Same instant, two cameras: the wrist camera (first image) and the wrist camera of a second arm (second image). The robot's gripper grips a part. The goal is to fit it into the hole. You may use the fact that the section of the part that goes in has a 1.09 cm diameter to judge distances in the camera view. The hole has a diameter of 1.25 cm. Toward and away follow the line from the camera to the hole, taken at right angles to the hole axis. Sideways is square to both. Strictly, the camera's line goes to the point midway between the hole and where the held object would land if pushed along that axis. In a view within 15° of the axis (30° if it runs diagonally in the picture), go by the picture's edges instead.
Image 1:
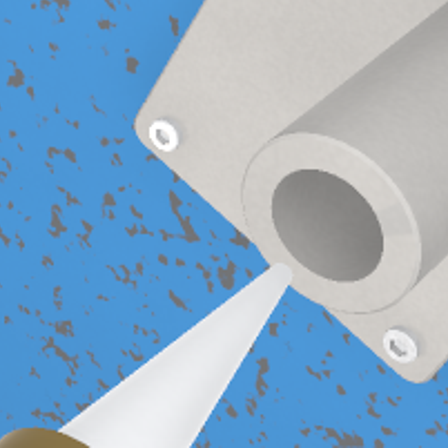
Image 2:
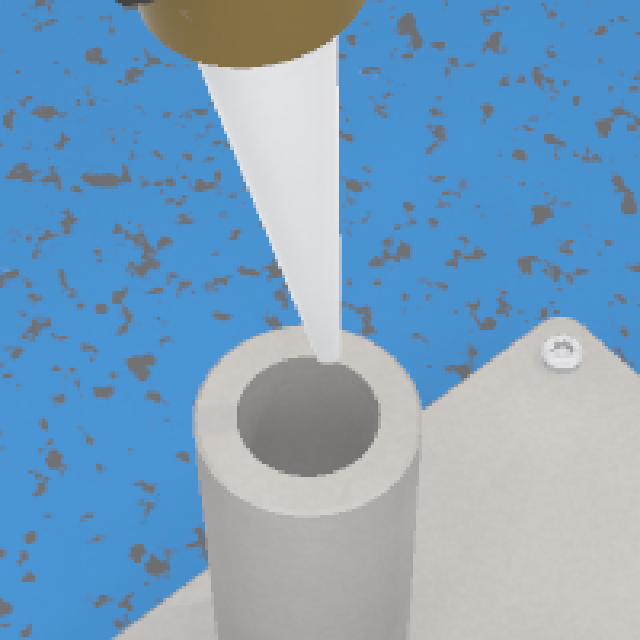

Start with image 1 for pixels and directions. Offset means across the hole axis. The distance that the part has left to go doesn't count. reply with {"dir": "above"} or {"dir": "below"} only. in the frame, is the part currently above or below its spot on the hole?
{"dir": "below"}
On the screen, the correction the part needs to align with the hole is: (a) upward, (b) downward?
(a) upward
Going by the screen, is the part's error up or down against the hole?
The error is down on the screen.
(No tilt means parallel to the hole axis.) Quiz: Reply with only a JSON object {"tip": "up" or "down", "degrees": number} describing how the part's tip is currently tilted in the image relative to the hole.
{"tip": "up", "degrees": 4}
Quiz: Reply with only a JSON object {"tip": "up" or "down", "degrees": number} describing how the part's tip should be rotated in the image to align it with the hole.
{"tip": "down", "degrees": 4}
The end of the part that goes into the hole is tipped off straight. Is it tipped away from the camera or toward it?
away
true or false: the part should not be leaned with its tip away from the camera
true
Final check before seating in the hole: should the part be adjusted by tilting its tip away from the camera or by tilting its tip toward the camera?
It should be adjusted by tilting its tip 5° toward the camera.
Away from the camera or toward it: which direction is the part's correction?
Toward the camera.
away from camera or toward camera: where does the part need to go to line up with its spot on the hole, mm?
toward camera, 3 mm
